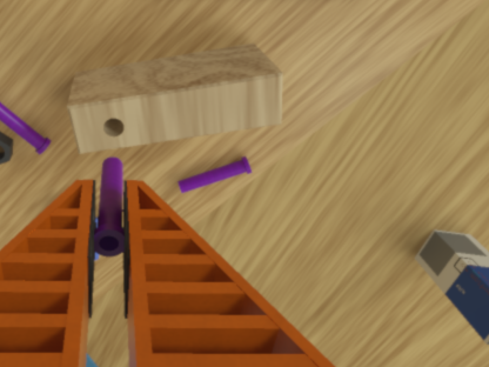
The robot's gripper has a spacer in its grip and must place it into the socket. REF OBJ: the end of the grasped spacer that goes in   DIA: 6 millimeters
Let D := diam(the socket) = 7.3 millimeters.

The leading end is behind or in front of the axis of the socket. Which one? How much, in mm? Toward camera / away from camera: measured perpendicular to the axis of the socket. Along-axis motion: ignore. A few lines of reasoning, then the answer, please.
Leading end at (112, 165), socket at (113, 127)
Gap along the axis ≈ 26.1 mm
Pushed straight in, it lands at (113, 124)
Its miss has a component of 3.0 px toward the viewer
Scale that way ≈ 2.57 px/mm
Offset = 3.0 / 2.57 = 1.2 mm
=> in front, 1.2 mm
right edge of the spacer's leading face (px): (122, 165)
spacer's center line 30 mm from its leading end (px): (109, 235)
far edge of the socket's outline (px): (113, 136)
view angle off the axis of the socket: 28°
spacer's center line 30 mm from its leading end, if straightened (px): (110, 236)
